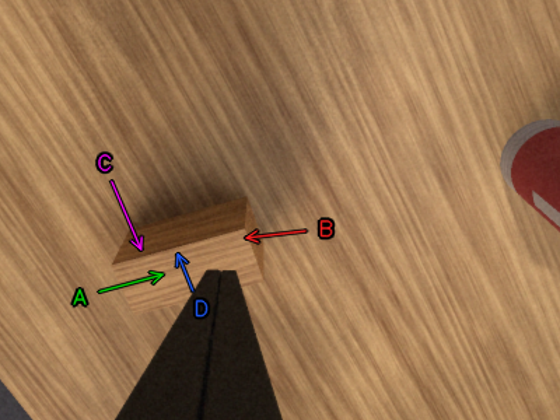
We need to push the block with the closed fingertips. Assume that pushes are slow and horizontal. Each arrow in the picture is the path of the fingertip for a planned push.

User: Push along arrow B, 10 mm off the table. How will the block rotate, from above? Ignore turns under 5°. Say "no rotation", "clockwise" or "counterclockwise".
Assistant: no rotation
